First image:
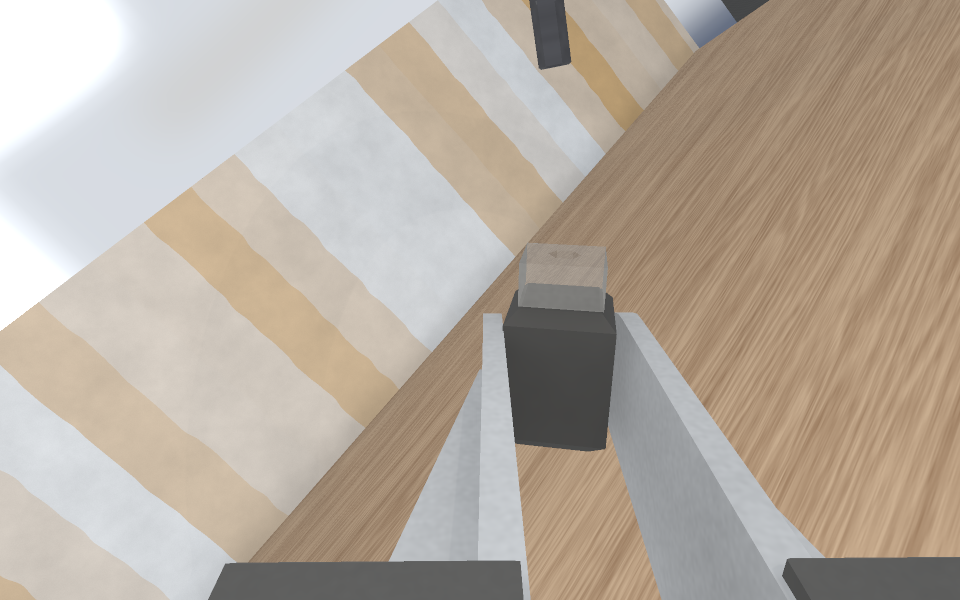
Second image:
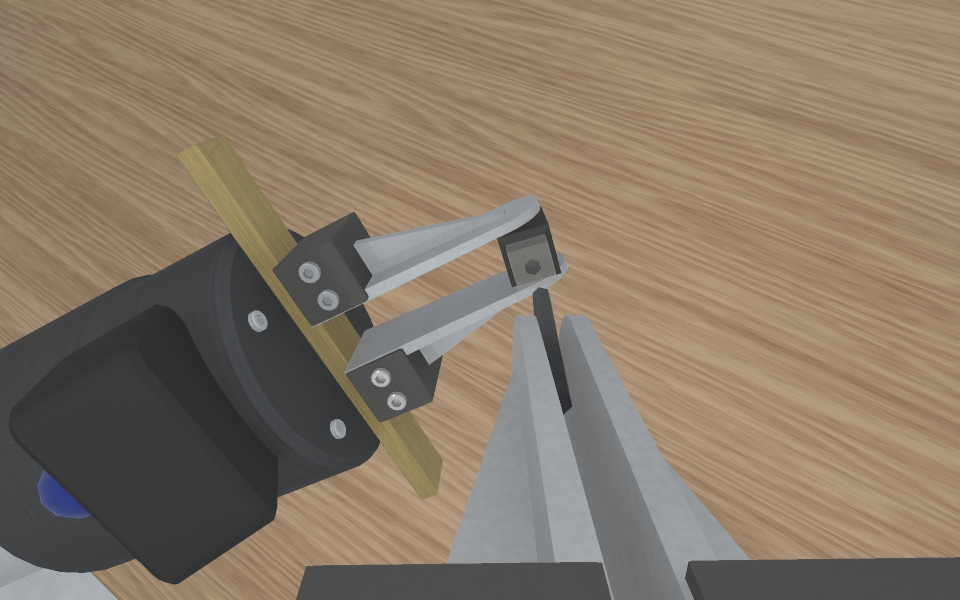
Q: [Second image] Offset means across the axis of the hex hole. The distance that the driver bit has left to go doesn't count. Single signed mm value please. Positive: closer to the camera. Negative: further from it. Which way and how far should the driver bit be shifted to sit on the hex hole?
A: -2.2
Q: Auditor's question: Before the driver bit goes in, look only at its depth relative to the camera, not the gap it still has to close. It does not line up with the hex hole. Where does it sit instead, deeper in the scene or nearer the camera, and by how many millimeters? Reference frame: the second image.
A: Nearer the camera, 2.2 mm
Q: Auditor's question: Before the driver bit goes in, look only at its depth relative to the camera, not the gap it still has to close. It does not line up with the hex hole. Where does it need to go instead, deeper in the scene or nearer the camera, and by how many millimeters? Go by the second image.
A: Deeper in the scene, 2.2 mm
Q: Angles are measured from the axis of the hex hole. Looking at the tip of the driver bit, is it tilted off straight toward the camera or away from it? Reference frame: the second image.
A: Away
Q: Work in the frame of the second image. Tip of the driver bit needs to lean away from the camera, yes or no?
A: No
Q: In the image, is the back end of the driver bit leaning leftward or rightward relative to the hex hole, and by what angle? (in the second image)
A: Leftward, 2°
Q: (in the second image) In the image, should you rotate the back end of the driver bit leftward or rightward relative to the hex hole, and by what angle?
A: Rightward, 2°
